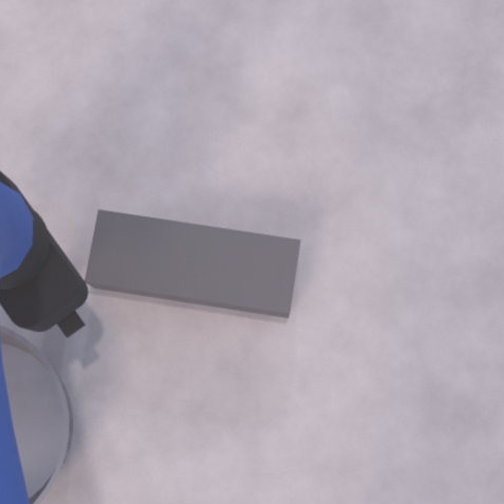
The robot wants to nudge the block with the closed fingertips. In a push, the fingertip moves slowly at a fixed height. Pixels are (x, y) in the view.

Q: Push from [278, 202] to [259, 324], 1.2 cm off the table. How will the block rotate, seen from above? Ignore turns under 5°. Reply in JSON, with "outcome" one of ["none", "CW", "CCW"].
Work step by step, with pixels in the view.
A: In the view, it goes mostly down.
The center of mass is at [195, 264].
The push's line passes right of the center of mass.
Pushing down, right of the center of mass, turns it clockwise.
Answer: {"outcome": "CW"}
